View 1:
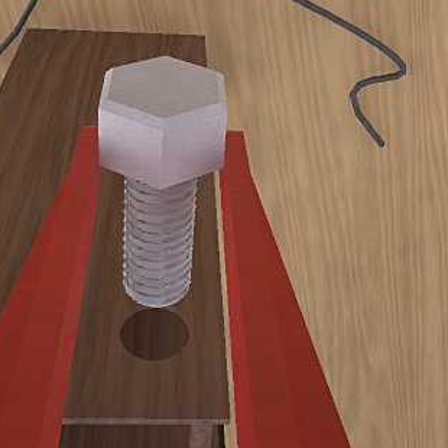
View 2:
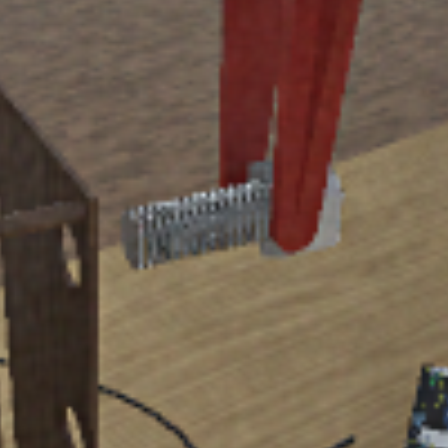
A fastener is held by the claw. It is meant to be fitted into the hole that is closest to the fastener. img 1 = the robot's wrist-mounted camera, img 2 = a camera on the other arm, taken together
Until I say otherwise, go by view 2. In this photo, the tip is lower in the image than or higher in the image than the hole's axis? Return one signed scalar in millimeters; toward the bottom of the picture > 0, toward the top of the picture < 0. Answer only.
0.3
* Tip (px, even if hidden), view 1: [157, 282]
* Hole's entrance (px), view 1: [154, 330]
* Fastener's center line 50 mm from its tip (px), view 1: [163, 100]
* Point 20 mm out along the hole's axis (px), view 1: [157, 268]
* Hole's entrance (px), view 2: [73, 251]
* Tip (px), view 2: [130, 240]
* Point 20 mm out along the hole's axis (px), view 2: [147, 235]
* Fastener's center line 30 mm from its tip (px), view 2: [238, 216]
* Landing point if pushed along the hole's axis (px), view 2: [73, 252]
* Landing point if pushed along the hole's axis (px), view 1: [155, 329]
